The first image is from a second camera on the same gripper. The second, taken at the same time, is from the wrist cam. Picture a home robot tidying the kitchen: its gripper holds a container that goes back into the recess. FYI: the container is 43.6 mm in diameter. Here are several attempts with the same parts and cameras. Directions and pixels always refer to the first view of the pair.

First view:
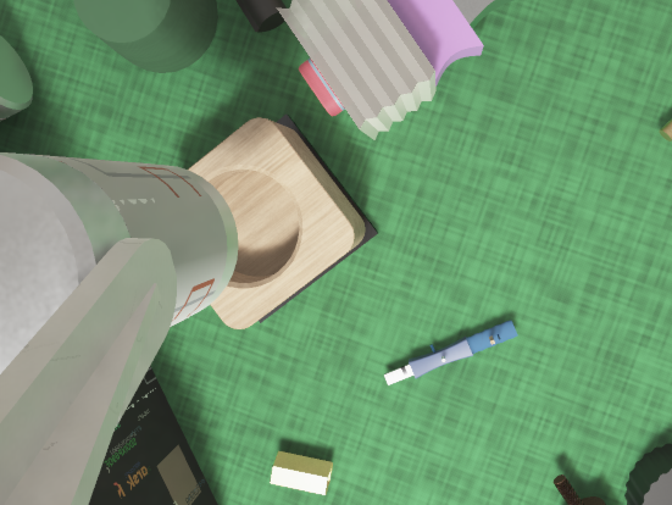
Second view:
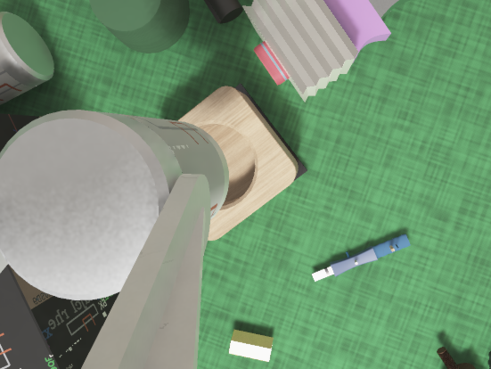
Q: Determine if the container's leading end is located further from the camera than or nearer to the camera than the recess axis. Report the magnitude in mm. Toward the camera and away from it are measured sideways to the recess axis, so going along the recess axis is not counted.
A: 0.0 mm
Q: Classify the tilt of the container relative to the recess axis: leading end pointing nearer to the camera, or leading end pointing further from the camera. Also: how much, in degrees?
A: 0°
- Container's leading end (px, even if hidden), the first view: (165, 242)
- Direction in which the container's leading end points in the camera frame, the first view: [0.08, -0.04, 1.00]
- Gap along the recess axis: 65.1 mm

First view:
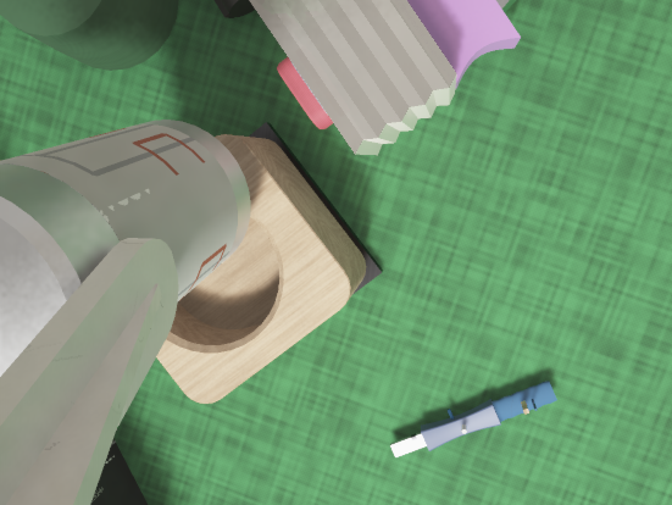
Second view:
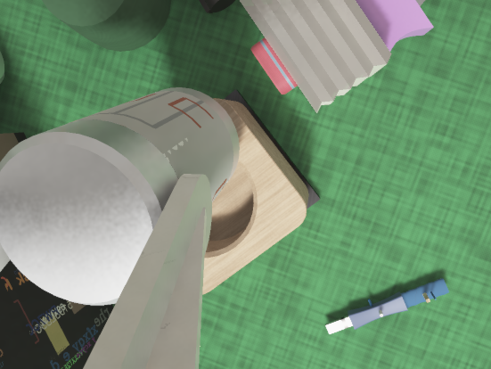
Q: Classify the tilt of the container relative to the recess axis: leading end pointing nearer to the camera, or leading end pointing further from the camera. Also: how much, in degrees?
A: Nearer, 7°
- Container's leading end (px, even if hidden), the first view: (179, 196)
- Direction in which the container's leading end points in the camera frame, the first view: [0.16, -0.29, 0.94]
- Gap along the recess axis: 12.9 mm

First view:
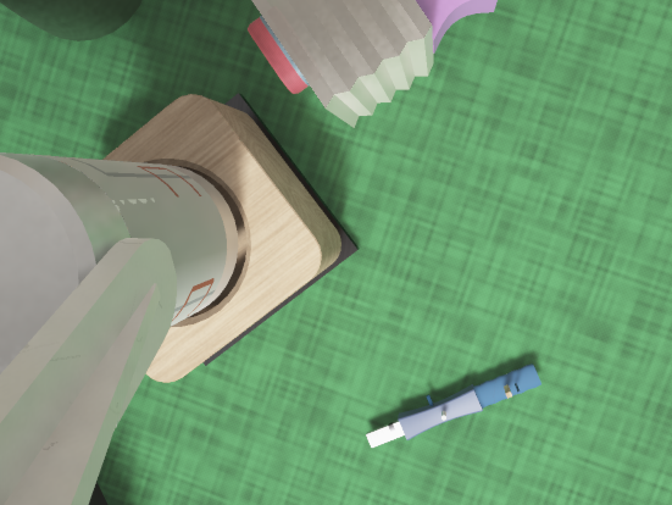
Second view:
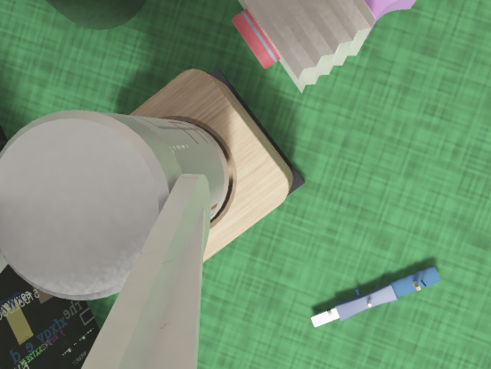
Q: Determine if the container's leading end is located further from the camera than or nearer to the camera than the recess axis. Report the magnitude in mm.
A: Nearer, 0.4 mm
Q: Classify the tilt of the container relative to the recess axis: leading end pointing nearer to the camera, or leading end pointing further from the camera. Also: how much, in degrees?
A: 0°
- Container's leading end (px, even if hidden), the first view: (165, 241)
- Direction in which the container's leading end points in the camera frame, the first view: [0.08, -0.05, 1.00]
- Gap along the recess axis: 2.3 mm

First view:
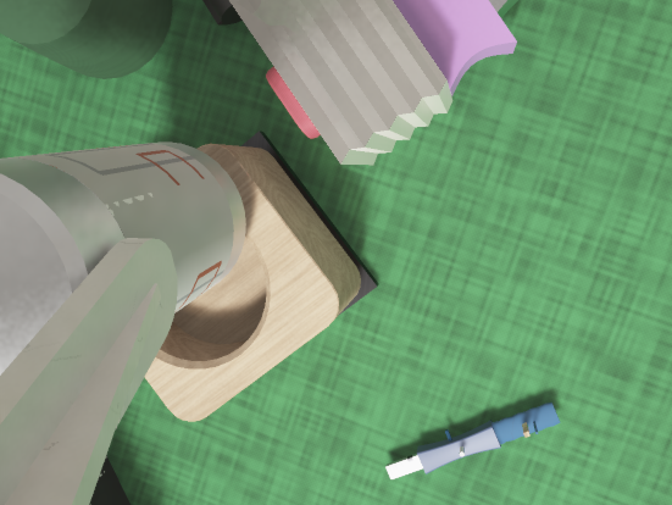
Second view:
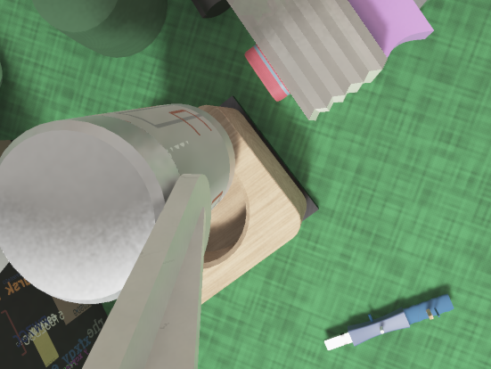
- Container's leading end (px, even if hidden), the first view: (174, 219)
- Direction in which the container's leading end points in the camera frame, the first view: [0.13, -0.17, 0.98]
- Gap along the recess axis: 6.4 mm
